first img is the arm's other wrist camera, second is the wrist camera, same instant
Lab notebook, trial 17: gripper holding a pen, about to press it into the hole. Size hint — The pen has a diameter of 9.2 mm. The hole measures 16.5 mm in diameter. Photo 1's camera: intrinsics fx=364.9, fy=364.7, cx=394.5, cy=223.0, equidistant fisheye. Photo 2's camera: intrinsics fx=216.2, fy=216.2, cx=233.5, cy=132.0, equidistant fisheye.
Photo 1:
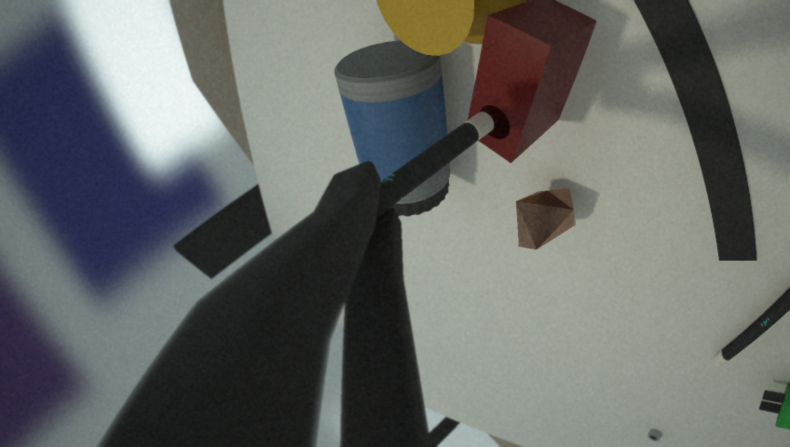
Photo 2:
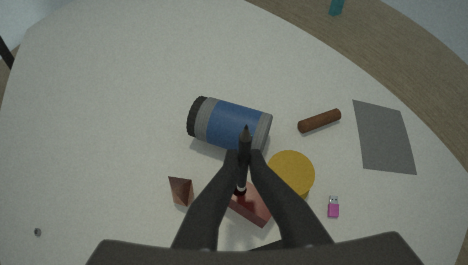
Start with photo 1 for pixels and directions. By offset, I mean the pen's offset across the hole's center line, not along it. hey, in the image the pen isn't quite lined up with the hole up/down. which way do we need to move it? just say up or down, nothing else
down
